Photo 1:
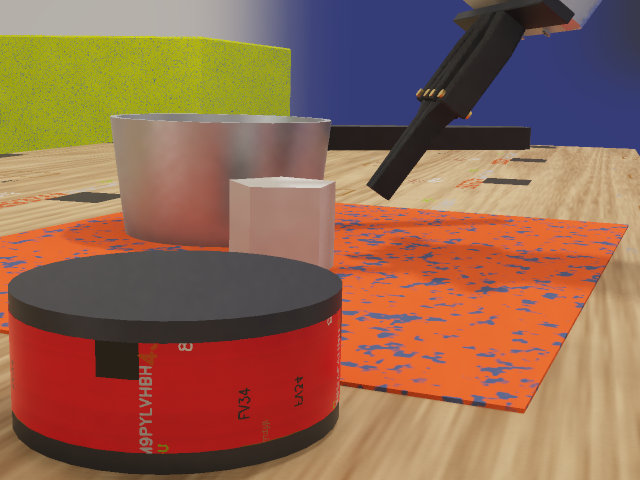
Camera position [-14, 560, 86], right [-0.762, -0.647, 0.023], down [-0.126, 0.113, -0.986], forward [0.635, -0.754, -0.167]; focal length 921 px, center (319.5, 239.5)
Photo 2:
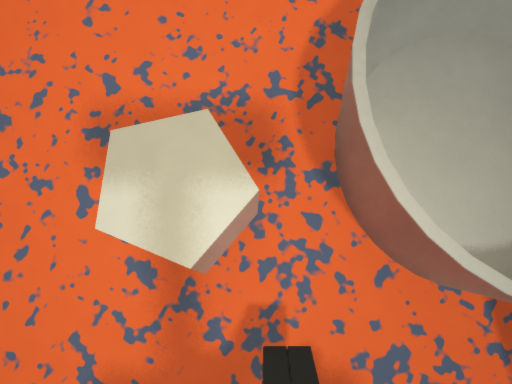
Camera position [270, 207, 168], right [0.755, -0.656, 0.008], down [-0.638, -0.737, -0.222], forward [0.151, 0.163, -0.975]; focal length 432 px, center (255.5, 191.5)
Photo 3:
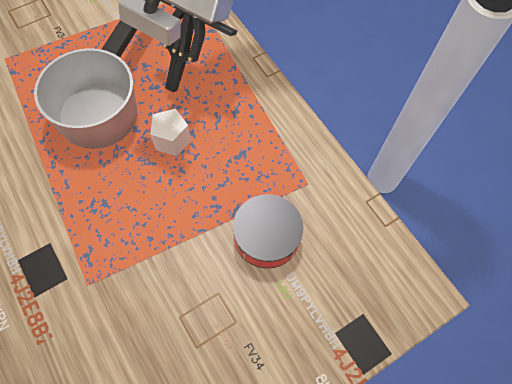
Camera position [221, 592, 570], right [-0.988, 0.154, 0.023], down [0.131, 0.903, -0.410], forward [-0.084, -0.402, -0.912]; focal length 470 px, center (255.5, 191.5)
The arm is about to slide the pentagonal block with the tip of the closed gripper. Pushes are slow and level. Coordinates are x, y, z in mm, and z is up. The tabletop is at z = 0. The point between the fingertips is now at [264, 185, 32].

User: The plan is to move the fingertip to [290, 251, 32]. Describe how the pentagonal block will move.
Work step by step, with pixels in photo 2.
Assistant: The push goes from [286, 361] to [213, 146].
In photo 2, it goes mostly up.
The center of mass is at [183, 197]. Projected to the push's height, it's at [177, 189].
The push's line passes right of the center of mass.
Pushing up, right of the center of mass, turns it counterclockwise.
Answer: It slides, and turns counterclockwise by about 40° (seen from above).
